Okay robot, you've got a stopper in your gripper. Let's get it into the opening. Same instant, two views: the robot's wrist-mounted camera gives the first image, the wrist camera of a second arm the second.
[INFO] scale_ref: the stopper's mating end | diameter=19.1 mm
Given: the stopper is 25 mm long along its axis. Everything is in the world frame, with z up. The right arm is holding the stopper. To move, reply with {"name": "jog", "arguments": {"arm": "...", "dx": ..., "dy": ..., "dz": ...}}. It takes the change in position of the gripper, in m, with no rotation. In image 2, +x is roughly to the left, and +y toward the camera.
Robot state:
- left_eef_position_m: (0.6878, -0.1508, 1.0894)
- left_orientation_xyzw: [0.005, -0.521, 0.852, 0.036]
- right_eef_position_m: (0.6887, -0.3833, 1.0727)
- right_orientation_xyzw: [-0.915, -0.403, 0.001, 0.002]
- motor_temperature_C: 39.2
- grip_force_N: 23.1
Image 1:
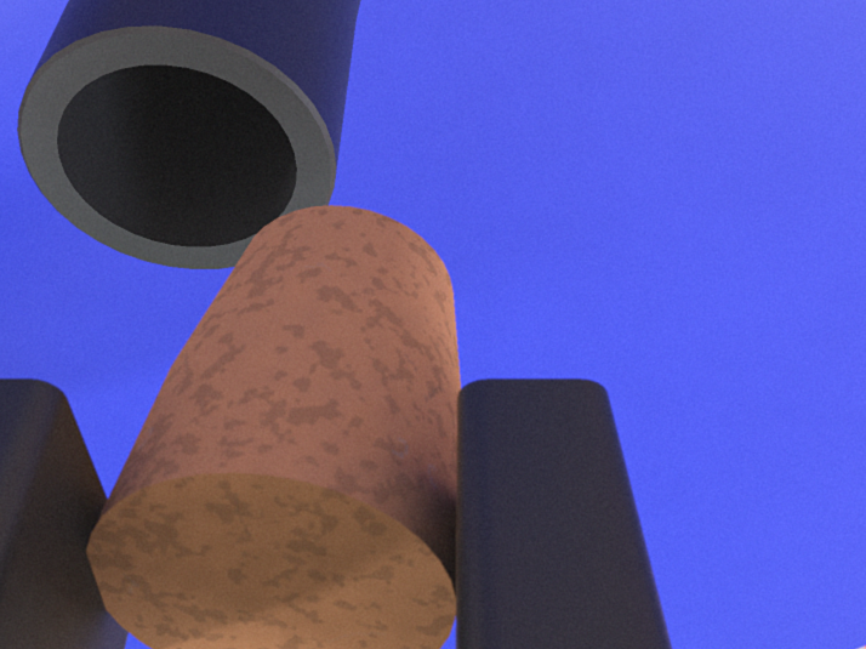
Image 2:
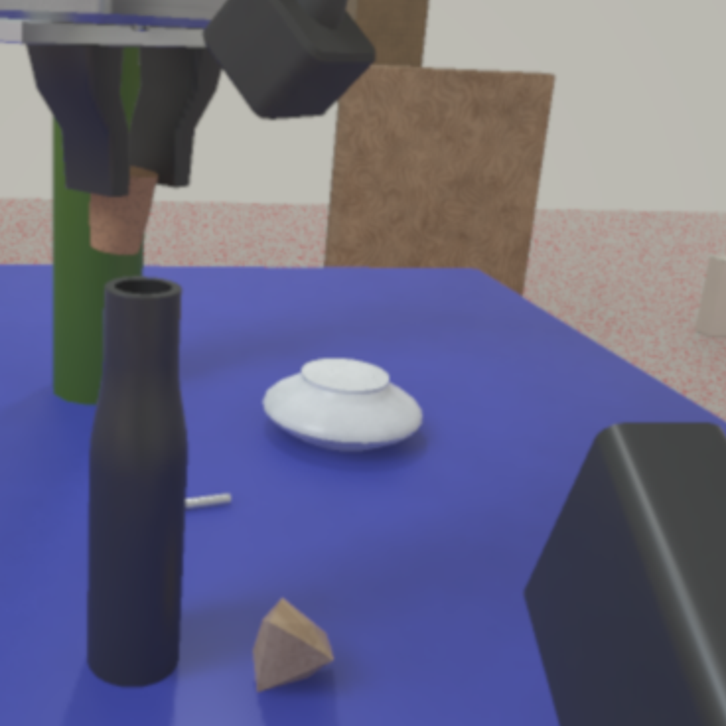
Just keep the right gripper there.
{"name": "jog", "arguments": {"arm": "right", "dx": 0.0000, "dy": 0.0000, "dz": 0.0000}}
